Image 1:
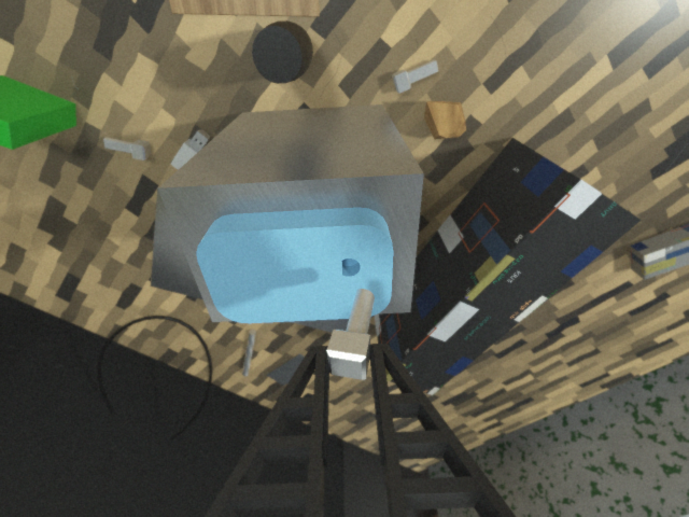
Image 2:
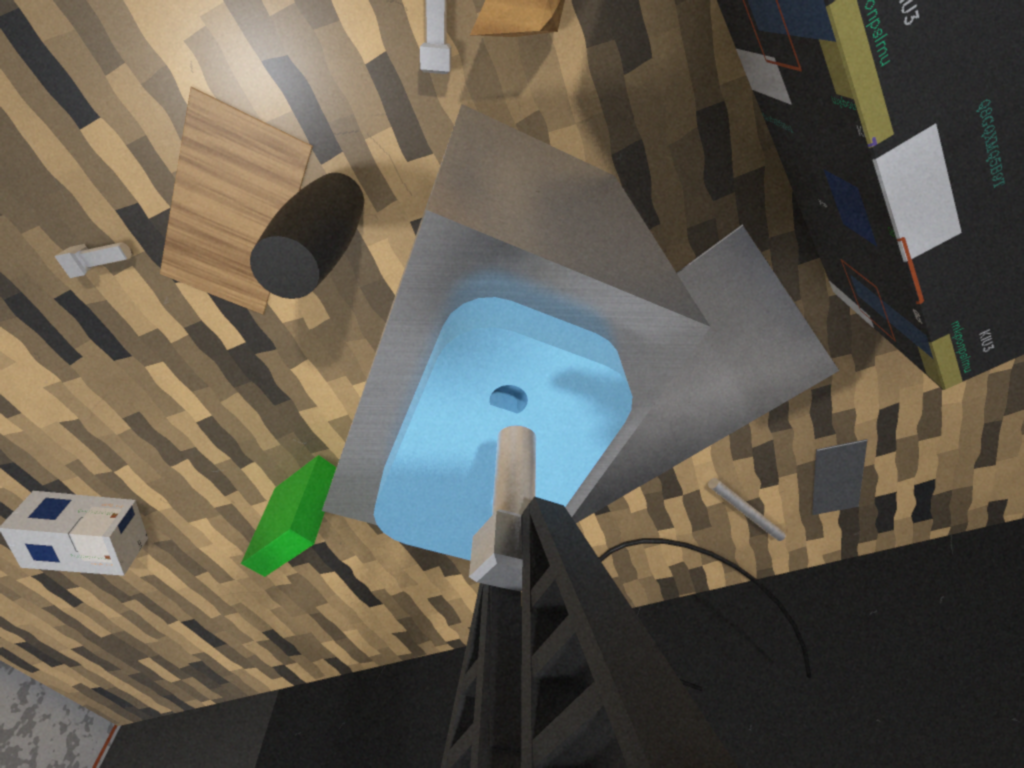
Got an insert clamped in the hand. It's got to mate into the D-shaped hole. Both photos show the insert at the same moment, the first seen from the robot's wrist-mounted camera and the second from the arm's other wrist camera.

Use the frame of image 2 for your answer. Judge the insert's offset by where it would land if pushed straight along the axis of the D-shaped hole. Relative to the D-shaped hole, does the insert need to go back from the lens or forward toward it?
Back from the lens, 4.1 mm.
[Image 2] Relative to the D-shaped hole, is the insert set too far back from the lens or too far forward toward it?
Too far forward toward the lens, 4.1 mm.
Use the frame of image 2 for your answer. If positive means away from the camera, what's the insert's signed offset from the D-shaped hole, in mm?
-4.1 mm
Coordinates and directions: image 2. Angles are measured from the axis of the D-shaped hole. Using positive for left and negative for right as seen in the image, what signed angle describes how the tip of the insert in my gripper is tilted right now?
-4°
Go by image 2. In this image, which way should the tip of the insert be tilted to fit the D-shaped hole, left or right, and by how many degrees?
Left, 4 degrees
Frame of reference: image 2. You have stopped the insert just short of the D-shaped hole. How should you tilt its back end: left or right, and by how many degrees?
Right, 4°
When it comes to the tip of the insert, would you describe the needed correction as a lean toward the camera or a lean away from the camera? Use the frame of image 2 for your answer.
Away
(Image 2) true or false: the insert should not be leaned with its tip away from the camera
false
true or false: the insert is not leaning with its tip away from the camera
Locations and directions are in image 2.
true
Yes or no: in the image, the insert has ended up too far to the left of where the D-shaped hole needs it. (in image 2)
No
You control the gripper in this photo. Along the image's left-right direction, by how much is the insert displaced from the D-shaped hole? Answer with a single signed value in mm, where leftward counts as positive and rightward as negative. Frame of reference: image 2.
-1.5 mm
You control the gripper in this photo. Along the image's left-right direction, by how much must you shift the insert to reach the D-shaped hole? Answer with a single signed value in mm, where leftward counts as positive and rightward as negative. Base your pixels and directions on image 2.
+1.5 mm
